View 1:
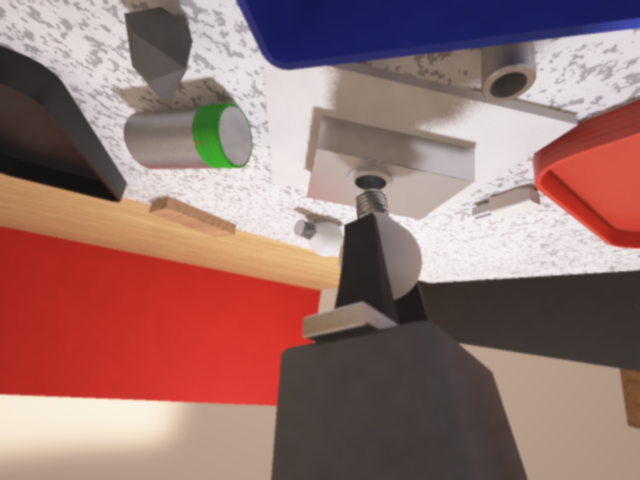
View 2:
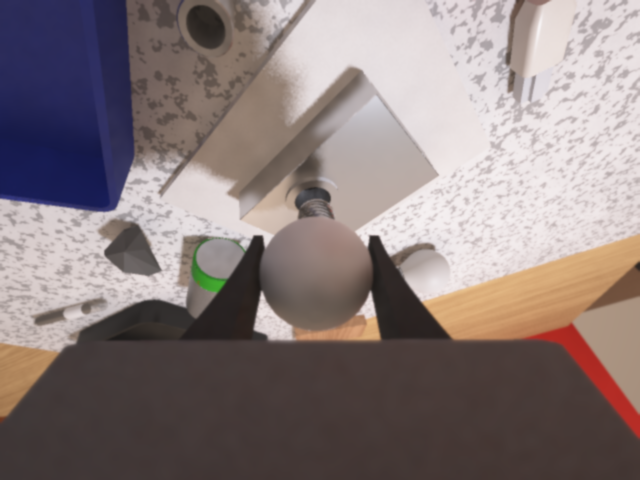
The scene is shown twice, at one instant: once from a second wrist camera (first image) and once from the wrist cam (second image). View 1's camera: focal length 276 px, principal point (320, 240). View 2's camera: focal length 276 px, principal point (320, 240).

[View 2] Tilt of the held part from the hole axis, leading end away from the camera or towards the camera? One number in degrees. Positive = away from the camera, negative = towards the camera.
+20

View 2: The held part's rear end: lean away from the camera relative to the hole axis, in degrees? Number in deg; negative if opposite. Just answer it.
-20

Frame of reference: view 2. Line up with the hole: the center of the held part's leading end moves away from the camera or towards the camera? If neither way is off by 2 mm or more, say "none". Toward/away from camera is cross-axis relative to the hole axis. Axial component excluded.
none

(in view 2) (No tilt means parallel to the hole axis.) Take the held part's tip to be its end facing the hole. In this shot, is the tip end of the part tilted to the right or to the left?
It's tilted to the right.

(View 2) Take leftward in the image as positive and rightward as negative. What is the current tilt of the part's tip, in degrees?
-6°

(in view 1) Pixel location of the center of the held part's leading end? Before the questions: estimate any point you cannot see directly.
(370, 198)

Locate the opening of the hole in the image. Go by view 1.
(370, 183)

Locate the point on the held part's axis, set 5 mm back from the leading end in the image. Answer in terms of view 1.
(371, 205)

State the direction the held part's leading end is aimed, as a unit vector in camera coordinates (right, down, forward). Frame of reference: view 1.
[0.00, -0.81, 0.58]

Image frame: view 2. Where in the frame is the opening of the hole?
(312, 201)

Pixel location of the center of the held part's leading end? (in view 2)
(316, 214)

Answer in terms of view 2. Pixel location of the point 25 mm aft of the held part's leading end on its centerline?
(316, 247)

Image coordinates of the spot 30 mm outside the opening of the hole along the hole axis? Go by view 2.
(324, 252)

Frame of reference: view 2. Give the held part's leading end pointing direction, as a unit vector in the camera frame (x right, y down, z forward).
[-0.01, -0.58, 0.82]

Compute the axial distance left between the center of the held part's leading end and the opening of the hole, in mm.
9.7

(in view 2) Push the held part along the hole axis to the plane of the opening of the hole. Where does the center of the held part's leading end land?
(312, 199)

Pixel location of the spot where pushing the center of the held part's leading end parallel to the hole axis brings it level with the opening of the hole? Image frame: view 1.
(371, 182)
